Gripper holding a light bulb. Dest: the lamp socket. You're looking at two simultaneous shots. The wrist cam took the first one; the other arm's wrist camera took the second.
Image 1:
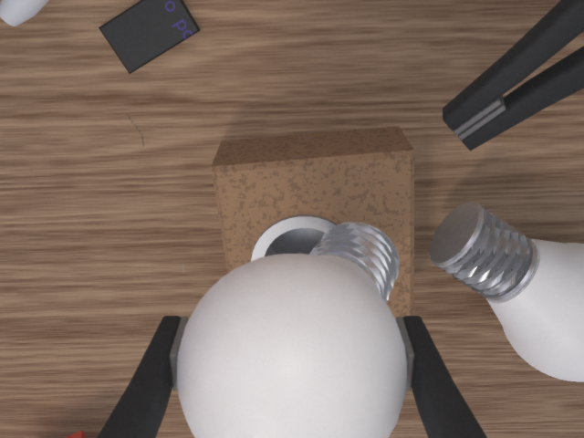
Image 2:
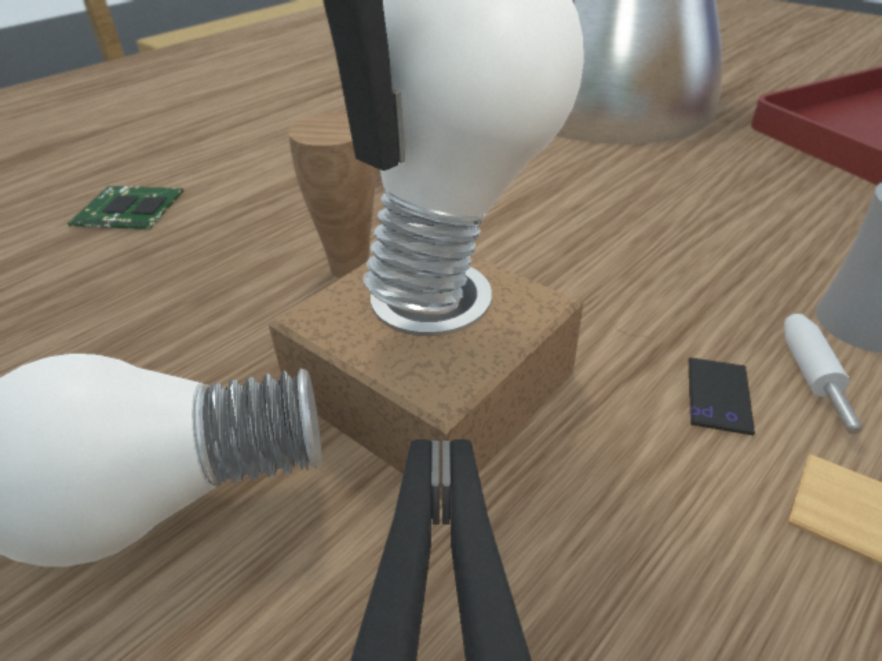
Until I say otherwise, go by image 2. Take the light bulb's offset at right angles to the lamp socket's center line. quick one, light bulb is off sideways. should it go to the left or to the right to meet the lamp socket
to the right

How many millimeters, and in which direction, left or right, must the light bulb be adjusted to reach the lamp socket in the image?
5.4 mm, right

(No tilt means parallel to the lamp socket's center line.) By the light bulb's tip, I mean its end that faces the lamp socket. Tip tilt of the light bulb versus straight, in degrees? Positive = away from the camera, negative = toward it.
-14°

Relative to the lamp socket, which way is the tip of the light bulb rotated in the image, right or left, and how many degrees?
Left, 17 degrees

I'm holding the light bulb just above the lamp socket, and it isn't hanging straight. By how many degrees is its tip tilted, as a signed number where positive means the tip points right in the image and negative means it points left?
-17°

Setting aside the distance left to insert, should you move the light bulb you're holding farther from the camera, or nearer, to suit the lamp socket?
Farther

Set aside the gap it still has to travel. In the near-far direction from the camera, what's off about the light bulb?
It's too near the camera.

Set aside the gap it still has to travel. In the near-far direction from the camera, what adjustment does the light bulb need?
Move it farther from the camera.
